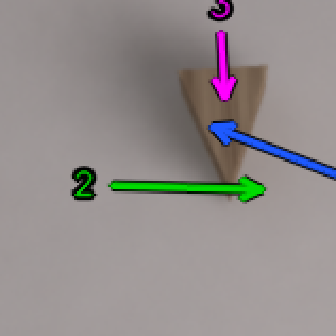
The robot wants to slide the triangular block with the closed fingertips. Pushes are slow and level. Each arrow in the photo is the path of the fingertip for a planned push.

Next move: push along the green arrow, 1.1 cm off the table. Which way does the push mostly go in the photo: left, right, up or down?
right

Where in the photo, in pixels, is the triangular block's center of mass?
(225, 117)

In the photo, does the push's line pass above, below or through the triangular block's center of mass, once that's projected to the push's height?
Below it

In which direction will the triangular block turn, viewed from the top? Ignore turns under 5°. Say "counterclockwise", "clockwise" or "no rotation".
counterclockwise
